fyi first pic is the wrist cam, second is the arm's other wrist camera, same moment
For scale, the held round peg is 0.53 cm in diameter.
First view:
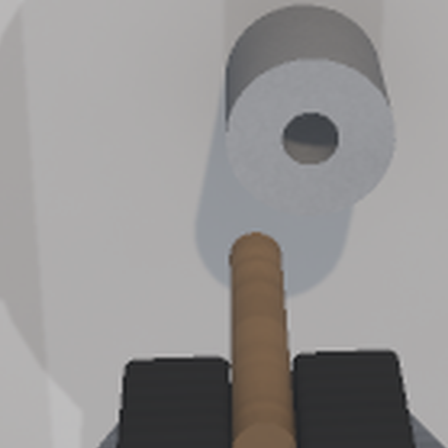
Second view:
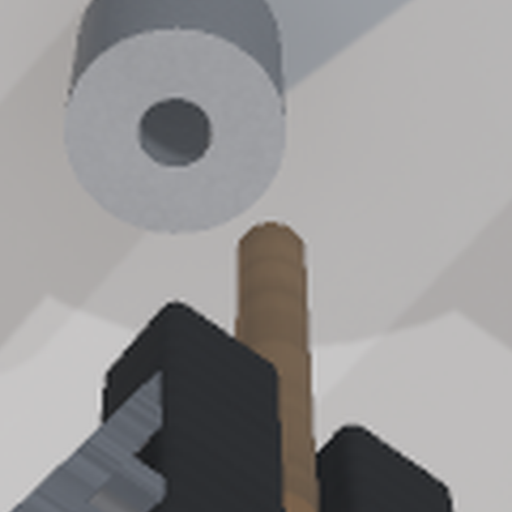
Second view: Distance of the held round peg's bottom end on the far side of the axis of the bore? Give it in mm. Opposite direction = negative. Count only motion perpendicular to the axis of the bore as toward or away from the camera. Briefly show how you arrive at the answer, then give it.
The second view: tip at (270, 253), bore at (175, 133)
The first view: tip at (255, 256), bore at (310, 138)
Let g be the gap along the axis, d the offset away from the second view's camera, and s the offset to the right in the second view
s ≈ 7.8 mm
In the second view it looks 9.0 mm out along the axis: 0.39 g + 0.92 d - 0.05 s = 9.0
In the first view it looks 11.2 mm out along the axis: 0.38 g - 0.78 d + 0.5 s = 11.2
Solving: g = 21.5 mm, d = 1.1 mm
So: 1.1
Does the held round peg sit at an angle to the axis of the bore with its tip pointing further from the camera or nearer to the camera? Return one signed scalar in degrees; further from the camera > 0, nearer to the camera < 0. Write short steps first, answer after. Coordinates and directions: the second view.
If it were straight, the held round peg would be seen about 26° from end-on
It's seen about 27° from end-on
Its rear end leans 27 - 26 = 1° further from the camera, so its tip points nearer to the camera
So: -1
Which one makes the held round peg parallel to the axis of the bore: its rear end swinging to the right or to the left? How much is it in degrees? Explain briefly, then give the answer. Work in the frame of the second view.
Tip at (270, 253)
10 mm back along its center line: (272, 314)
If it were straight, that would be at (273, 312)
The difference has a component of 1.5 px to the left
At about 13.61 px/mm, that's 1.5 / 13.61 = 0.1 mm
Its rear end leans asin(0.1 / 10) = 1° that way, so its tip points to the right
So: right, 1 deg
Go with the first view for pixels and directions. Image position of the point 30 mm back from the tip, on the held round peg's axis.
(262, 401)
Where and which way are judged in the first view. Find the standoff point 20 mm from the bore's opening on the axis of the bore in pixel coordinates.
(320, 212)
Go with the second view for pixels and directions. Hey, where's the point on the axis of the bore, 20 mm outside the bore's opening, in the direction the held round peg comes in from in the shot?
(170, 232)
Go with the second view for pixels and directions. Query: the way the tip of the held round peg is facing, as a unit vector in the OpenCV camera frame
[0.04, -0.39, 0.92]
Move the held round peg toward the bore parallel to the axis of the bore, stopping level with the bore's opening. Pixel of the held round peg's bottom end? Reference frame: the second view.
(265, 144)
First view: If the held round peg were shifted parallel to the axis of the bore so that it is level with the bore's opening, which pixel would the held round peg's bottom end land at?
(251, 173)
